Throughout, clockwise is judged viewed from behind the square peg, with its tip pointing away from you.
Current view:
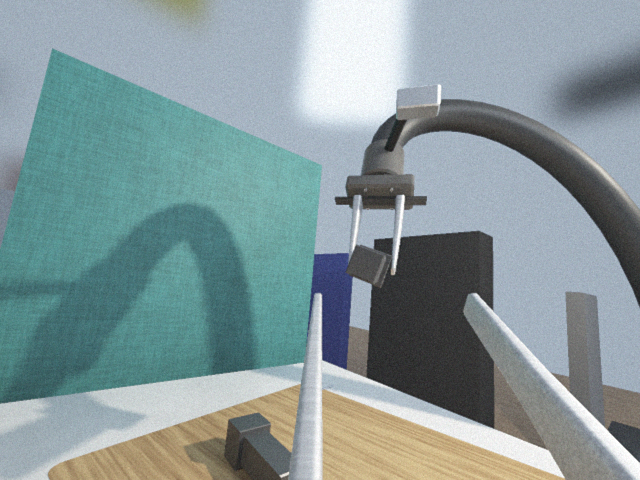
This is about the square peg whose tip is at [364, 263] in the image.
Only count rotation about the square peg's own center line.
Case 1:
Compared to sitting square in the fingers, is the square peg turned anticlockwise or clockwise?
anticlockwise
